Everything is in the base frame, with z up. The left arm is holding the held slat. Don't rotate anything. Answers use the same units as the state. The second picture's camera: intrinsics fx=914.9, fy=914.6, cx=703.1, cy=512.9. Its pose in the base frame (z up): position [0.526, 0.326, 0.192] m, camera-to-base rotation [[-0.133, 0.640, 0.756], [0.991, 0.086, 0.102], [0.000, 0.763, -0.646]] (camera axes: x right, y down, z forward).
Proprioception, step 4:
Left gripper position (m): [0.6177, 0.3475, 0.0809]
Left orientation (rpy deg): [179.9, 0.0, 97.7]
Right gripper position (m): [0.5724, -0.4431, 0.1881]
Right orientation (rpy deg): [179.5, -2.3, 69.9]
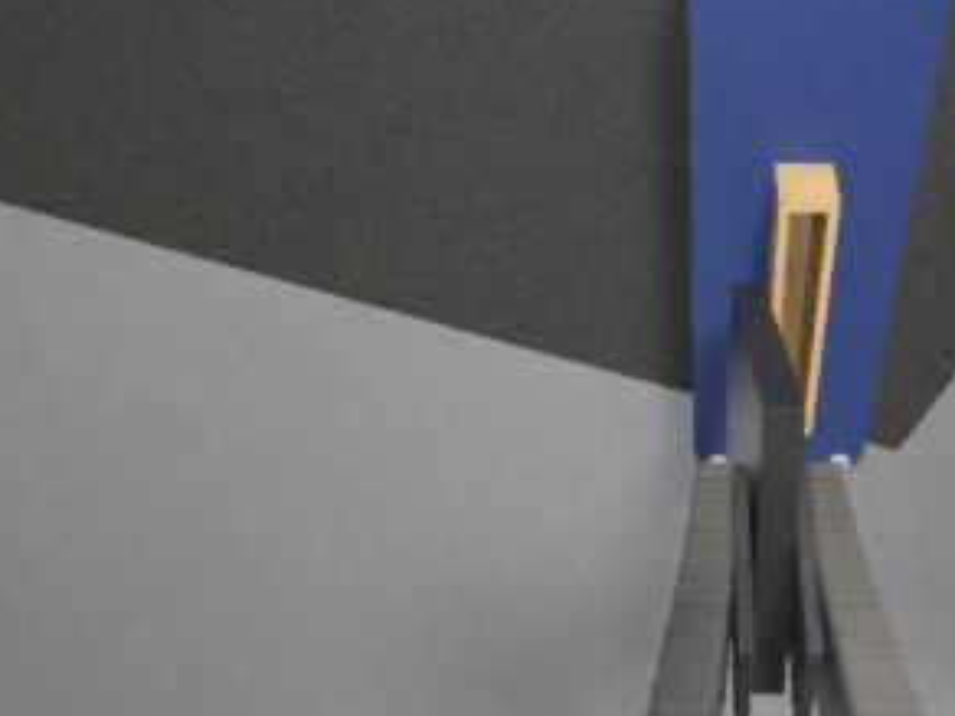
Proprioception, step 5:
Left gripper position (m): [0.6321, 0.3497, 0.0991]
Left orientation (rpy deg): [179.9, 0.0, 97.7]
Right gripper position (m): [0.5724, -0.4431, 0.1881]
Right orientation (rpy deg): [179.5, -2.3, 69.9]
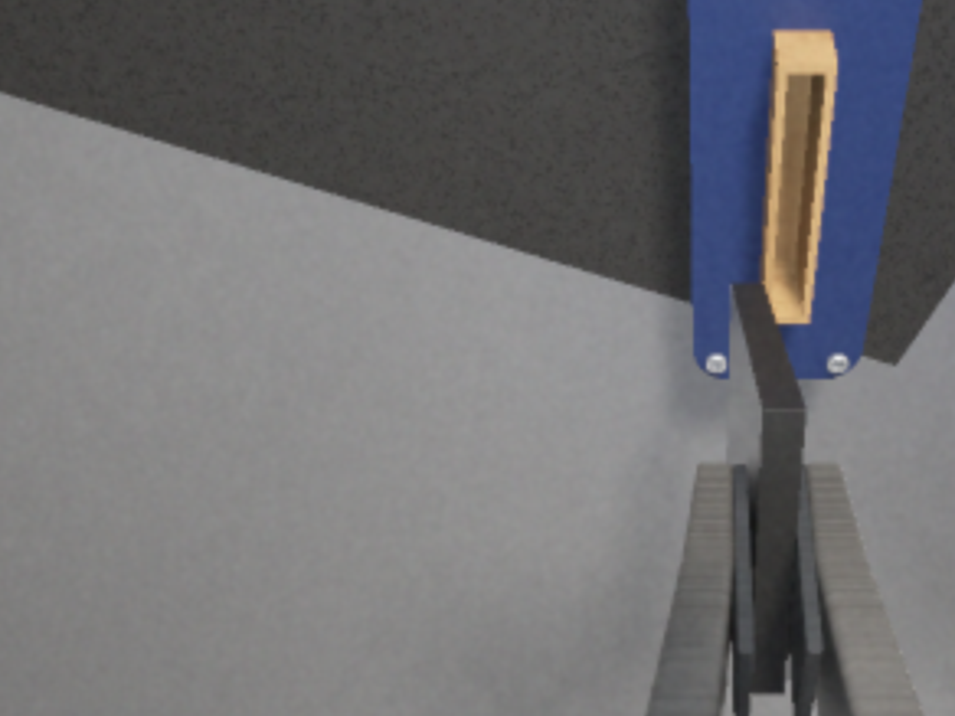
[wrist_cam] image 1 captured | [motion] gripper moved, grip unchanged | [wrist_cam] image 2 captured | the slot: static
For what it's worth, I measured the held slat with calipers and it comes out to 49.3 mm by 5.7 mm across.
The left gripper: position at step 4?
[0.6177, 0.3475, 0.0809]
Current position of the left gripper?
[0.6321, 0.3497, 0.0991]
